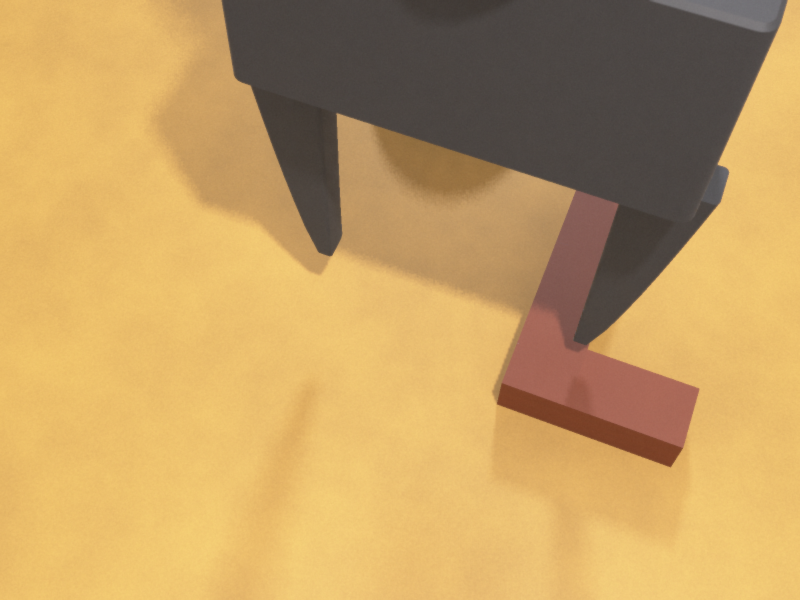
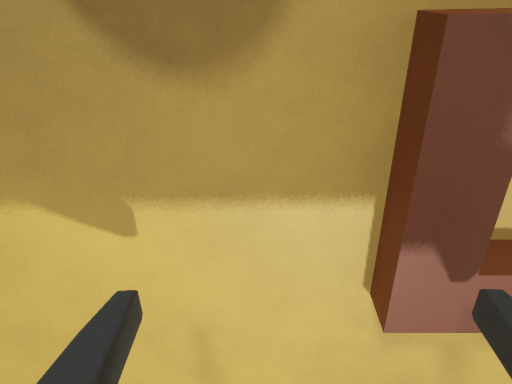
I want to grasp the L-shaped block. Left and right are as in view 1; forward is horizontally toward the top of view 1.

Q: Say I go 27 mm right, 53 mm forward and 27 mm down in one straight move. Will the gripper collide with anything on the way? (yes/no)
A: yes
